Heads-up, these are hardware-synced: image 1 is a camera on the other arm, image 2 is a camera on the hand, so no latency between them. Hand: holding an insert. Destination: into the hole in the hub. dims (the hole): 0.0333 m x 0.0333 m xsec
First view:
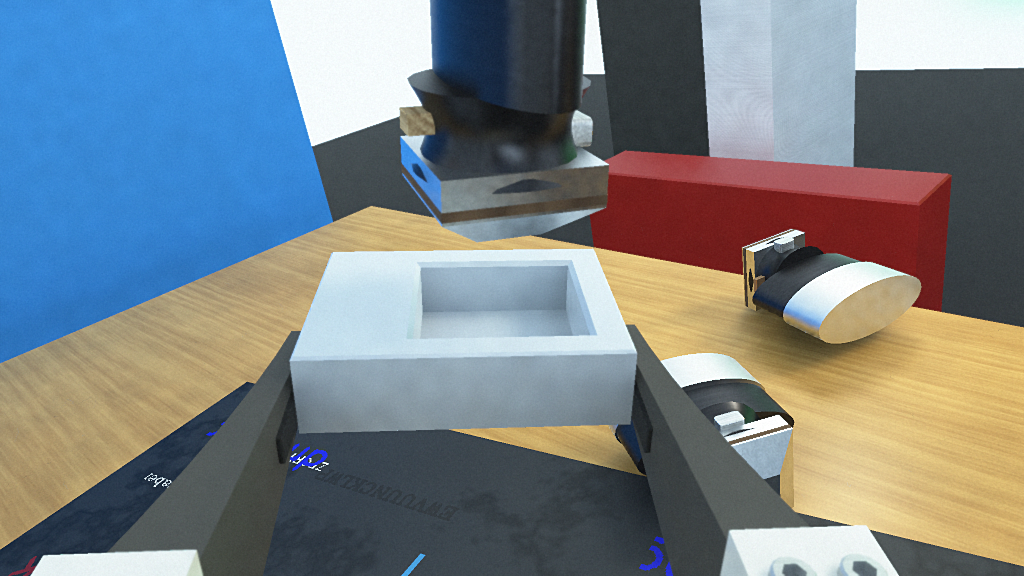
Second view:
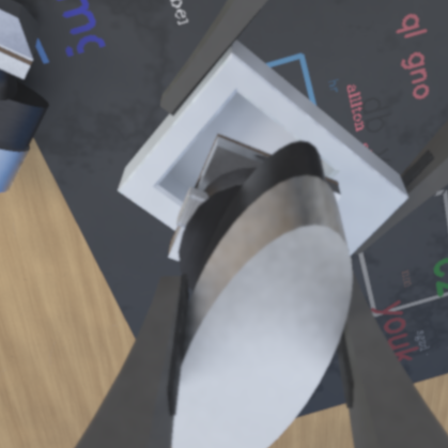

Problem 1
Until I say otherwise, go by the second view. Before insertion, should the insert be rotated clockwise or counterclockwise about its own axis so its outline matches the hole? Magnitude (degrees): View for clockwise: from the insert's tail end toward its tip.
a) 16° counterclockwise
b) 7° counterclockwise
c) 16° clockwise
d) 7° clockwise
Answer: c
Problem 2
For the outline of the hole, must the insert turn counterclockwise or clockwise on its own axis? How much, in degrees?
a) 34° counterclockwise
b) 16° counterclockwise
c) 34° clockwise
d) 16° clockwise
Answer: d
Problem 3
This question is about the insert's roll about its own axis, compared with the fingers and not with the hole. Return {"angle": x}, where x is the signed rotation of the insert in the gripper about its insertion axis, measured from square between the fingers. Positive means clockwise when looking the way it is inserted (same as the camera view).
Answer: {"angle": 25}
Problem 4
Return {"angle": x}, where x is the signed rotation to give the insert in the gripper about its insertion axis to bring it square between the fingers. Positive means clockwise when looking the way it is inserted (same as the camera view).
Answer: {"angle": -25}
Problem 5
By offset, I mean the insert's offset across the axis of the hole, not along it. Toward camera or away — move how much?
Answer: 1.7 mm away from the camera.
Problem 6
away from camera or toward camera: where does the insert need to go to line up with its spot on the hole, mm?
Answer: away from camera, 1.7 mm
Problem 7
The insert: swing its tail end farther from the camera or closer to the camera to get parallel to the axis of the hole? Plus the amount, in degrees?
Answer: 0°
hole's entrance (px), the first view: (498, 295)
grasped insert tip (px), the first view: (498, 226)
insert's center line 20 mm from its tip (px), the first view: (498, 123)
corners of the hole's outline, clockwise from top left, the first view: (420, 263), (568, 261), (591, 332), (412, 336)
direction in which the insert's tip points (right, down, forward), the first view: [-0.01, 0.90, 0.44]
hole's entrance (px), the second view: (246, 178)
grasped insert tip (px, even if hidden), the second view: (252, 198)
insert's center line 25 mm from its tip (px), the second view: (254, 246)
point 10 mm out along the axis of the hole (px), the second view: (246, 194)
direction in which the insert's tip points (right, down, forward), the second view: [-0.07, -0.48, 0.88]
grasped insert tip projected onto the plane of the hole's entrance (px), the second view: (252, 172)
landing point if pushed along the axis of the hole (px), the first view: (498, 300)
